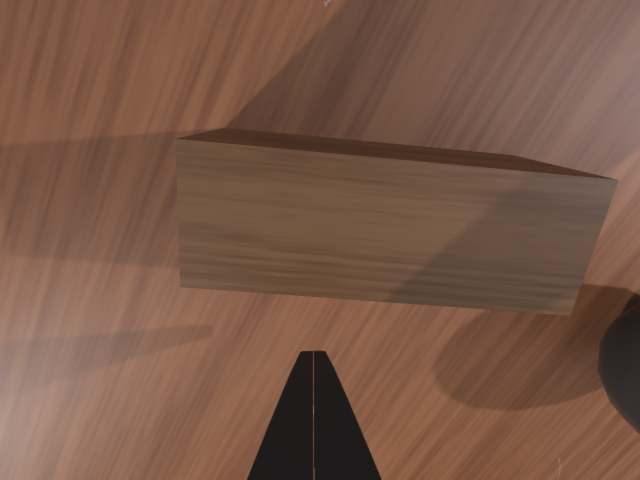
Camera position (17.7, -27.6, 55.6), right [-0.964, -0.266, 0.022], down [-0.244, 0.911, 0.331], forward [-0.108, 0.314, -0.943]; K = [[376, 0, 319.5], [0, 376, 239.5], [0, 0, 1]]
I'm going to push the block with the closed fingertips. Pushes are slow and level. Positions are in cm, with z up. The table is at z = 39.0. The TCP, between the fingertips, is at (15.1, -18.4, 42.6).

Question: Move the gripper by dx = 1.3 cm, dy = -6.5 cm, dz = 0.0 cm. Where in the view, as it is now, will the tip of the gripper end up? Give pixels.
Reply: (324, 198)

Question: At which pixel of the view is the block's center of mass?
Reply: (375, 209)

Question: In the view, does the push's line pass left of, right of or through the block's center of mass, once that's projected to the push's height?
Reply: Left of it

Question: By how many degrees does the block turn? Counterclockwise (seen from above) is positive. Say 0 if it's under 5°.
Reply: -24
